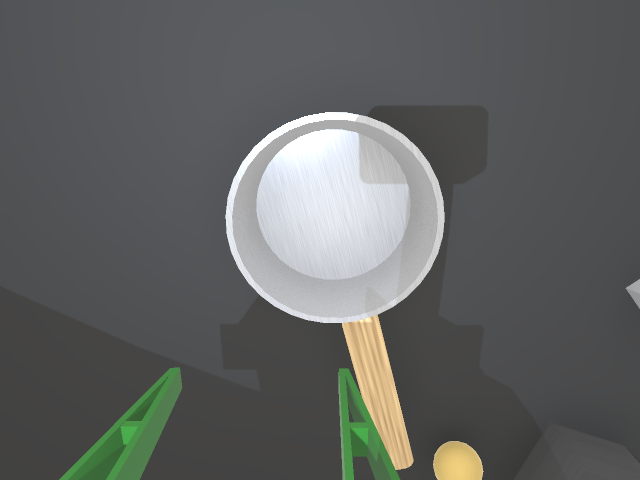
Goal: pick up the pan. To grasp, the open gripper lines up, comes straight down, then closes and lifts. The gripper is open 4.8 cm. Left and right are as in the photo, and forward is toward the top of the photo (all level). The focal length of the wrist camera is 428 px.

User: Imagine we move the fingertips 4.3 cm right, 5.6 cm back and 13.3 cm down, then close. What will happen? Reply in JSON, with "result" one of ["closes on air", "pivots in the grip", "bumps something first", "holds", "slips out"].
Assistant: {"result": "pivots in the grip"}

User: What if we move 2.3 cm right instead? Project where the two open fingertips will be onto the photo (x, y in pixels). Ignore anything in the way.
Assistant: (256, 377) and (414, 378)

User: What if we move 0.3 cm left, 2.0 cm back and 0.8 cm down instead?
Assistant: (185, 414) and (327, 415)

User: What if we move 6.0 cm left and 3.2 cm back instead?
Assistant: (9, 460) and (154, 461)

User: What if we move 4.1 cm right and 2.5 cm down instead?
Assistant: (316, 336) and (450, 336)

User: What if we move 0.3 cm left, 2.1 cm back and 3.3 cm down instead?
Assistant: (205, 371) and (327, 372)

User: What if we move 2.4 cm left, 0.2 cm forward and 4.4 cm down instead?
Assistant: (155, 306) and (275, 307)

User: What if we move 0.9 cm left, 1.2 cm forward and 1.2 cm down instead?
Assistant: (161, 322) and (309, 323)
